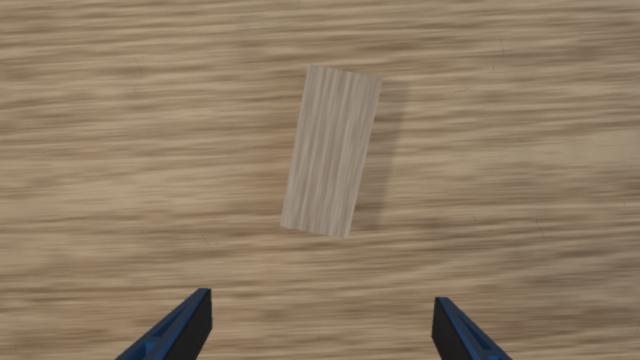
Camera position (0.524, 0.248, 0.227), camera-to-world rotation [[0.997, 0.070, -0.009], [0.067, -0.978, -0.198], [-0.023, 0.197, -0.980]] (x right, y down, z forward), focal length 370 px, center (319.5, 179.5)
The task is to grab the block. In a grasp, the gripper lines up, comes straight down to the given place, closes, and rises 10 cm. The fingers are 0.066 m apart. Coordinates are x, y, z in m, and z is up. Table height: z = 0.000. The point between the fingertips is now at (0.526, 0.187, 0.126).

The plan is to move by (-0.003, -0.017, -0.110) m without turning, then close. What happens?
It slips out as the fingers close.

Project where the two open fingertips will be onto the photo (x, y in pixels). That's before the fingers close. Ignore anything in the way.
(264, 235) and (374, 239)

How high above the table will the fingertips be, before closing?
0.016 m

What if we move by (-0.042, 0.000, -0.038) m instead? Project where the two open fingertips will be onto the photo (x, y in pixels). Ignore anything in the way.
(138, 249) and (302, 255)

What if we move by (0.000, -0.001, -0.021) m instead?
(230, 279) and (415, 285)

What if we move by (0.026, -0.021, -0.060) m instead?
(307, 283) and (447, 289)

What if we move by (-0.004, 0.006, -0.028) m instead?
(225, 252) and (404, 259)

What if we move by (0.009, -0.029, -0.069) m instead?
(272, 287) and (405, 292)
